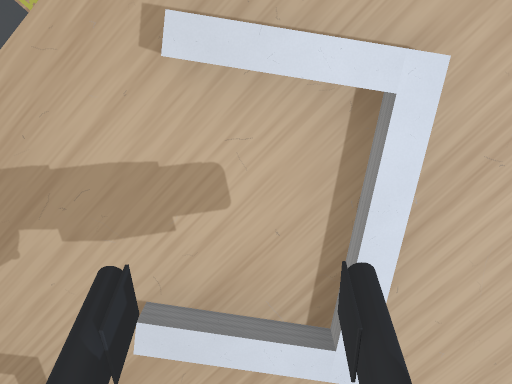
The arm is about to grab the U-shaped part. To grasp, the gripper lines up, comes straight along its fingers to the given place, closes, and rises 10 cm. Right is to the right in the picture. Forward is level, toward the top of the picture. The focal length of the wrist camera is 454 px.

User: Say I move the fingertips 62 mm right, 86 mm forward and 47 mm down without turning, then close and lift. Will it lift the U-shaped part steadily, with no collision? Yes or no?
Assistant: No

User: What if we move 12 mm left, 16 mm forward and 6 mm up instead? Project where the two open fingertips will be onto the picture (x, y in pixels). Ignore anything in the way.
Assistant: [83, 251] and [303, 247]

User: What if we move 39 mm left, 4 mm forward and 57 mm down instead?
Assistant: [81, 218] and [229, 215]

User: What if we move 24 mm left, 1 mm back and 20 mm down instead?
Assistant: [84, 264] and [263, 262]
